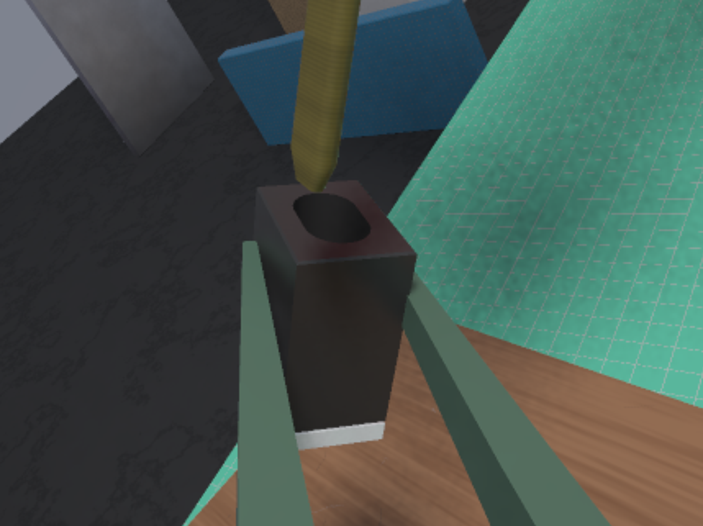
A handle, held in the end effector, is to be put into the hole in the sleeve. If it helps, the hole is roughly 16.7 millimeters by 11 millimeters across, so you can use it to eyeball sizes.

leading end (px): (309, 184)
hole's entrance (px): (330, 216)
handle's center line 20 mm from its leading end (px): (330, 24)
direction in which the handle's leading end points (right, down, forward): [-0.06, 0.92, 0.40]
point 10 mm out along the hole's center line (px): (337, 162)
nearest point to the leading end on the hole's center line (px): (342, 116)
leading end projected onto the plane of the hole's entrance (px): (297, 299)
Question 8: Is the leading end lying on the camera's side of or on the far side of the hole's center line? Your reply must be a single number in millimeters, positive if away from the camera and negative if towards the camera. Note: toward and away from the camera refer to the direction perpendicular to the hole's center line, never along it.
-24
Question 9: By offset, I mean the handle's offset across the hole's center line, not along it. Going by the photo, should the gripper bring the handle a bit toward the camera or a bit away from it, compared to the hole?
A bit away from the camera, 24 mm.
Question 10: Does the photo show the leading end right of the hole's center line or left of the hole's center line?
left
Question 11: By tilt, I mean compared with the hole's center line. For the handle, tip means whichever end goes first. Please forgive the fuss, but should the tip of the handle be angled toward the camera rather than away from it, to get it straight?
No
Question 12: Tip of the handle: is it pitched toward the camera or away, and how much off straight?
Toward, 5.3°
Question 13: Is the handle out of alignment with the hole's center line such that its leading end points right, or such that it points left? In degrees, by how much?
left, 1.5°
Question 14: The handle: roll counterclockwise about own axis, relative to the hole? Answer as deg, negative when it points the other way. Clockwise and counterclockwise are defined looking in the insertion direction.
9.4
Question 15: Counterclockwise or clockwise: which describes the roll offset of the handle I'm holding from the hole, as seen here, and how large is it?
Counterclockwise, 9.4°.
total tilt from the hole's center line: 5.6°
